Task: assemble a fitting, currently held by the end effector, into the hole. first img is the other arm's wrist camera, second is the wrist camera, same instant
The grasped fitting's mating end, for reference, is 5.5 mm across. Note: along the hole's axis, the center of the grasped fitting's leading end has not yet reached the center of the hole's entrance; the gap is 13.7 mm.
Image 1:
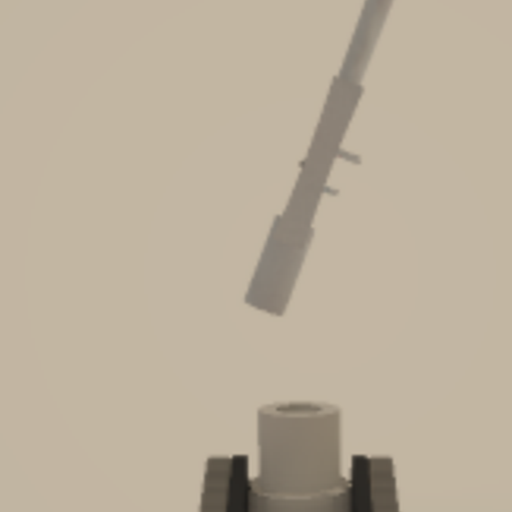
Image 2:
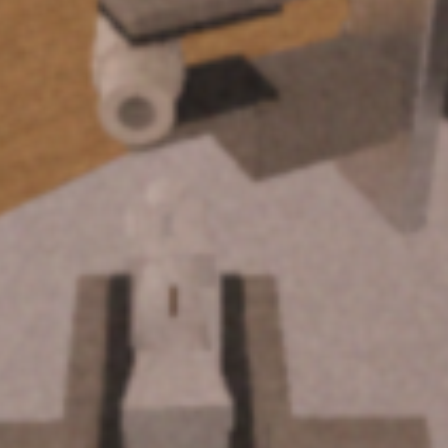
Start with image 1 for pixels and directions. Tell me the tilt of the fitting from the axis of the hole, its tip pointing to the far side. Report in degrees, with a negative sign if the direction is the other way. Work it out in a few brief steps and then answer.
If it were straight, the fitting would be seen about 86° from end-on
It's seen about 84° from end-on
Its tail end leans 86 - 84 = 2° to the near side, so its tip points to the far side
Final answer: 2

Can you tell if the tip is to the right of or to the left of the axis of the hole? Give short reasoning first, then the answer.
Tip at (263, 308), hole at (299, 408)
Gap along the axis ≈ 13.7 mm
Pushed straight in, it lands at (263, 415)
Its miss has a component of 35.7 px left
Scale that way ≈ 7.6 px/mm
Offset = 35.7 / 7.6 = 4.7 mm
Final answer: Left

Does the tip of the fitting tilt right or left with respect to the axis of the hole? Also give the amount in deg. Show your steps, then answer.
Tip at (263, 308)
30 mm back along its center line: (346, 88)
If it were straight, that would be at (262, 72)
The difference has a component of 83.8 px right
At about 7.84 px/mm, that's 83.8 / 7.84 = 10.7 mm
Its tail end leans asin(10.7 / 30) = 21° that way, so its tip points left
Final answer: Left, 21°

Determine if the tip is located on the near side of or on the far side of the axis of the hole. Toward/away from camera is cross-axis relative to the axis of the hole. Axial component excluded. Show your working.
Image 1: tip at (263, 308), hole at (299, 408)
Image 2: tip at (166, 195), hole at (136, 113)
Let g be the gap along the axis, d the offset away from image 1's camera, and s the offset to the right in image 1
s ≈ -4.7 mm
In image 1 it looks 12.7 mm out along the axis: 0.98 g + 0.18 d = 12.7
In image 2 it looks 4.7 mm across the axis (right is positive): -1.0 d - 0.06 s = 4.7
Solving: g = 13.8 mm, d = -4.4 mm
Final answer: Near side
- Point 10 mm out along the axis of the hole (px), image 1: (299, 334)
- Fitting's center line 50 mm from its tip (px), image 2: (173, 341)
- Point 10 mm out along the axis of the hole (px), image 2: (134, 153)
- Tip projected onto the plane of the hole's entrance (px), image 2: (166, 139)
